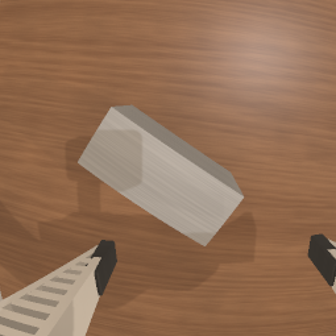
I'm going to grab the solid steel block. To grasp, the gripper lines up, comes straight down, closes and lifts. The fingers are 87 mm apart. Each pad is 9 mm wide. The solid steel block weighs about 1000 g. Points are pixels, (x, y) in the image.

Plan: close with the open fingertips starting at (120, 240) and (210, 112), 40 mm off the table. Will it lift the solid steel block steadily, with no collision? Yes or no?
Yes
